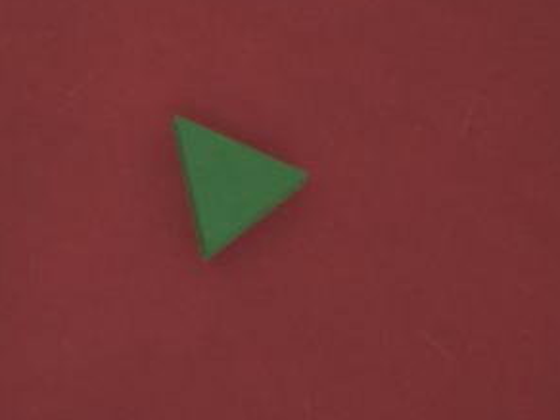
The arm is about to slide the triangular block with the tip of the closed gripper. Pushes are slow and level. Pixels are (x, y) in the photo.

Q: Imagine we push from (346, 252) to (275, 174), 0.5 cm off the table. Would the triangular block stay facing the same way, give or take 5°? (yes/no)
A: no
